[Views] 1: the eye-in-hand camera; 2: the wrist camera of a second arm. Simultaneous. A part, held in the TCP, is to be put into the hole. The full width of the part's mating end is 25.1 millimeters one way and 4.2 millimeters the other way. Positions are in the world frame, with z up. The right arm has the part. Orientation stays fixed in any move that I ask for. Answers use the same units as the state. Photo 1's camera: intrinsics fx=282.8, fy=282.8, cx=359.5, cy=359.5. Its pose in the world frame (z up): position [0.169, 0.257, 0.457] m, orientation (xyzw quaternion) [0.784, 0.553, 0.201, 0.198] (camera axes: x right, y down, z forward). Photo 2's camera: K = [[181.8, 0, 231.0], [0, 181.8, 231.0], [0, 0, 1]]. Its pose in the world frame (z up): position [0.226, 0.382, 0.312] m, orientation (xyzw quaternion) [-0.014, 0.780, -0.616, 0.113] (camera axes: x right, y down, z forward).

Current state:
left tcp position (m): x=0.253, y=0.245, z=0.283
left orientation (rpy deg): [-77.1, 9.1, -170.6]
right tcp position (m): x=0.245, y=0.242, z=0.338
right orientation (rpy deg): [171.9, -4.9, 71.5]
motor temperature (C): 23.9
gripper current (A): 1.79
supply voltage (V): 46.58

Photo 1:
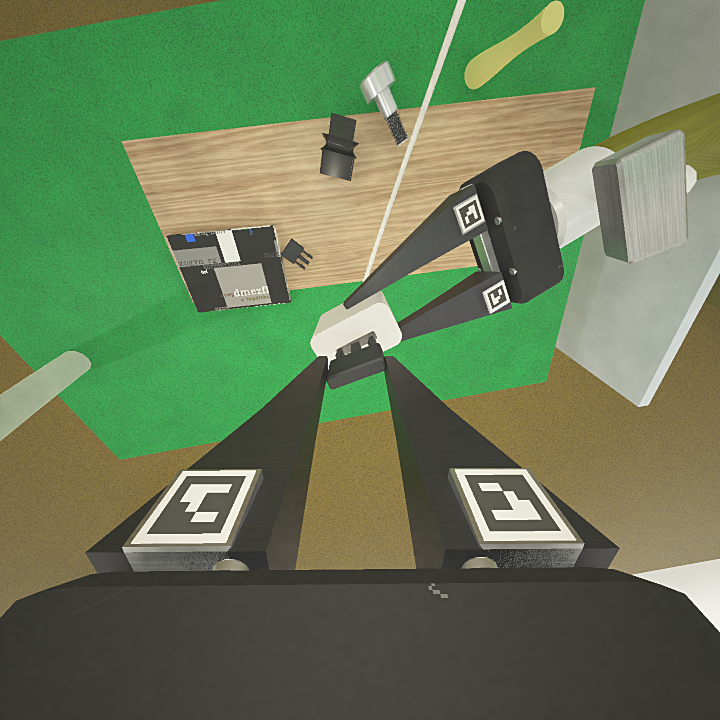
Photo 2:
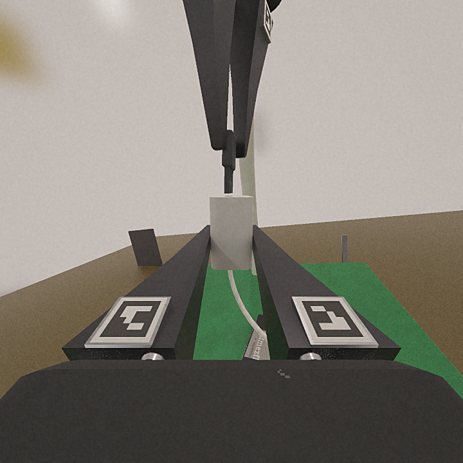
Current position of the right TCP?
x=0.245, y=0.242, z=0.338
